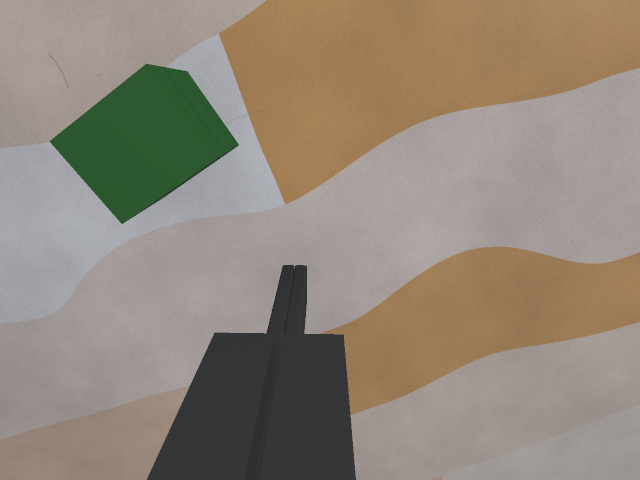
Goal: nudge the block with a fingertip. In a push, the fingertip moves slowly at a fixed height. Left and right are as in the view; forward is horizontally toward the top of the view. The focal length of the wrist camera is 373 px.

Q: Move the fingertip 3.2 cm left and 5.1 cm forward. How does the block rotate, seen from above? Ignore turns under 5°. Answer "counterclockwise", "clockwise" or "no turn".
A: counterclockwise

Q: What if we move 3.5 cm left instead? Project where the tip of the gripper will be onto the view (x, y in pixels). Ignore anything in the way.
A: [204, 282]
